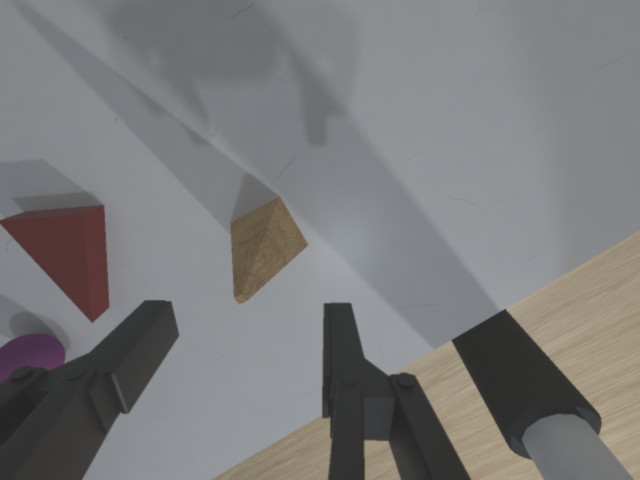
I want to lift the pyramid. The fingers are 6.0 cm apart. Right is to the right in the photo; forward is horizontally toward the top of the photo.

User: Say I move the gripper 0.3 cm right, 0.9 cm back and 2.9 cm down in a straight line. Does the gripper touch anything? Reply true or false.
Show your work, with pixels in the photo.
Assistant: Path of the gripper's tip: [249, 319] to [271, 296]
Height above the table: 11.9 cm to 9.0 cm
Nothing is in the way.
Answer: false
